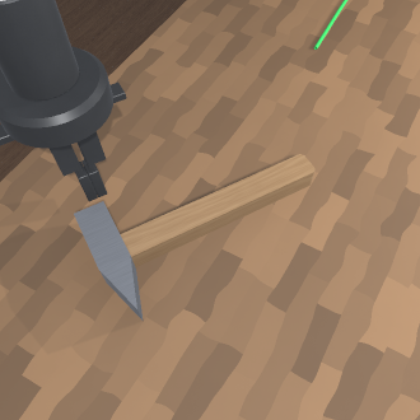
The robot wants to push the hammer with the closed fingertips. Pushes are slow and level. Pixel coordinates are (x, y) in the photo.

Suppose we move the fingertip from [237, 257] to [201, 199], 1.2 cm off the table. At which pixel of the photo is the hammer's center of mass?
[122, 247]

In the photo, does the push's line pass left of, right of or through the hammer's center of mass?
Right of it

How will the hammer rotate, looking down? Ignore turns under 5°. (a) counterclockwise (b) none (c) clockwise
a
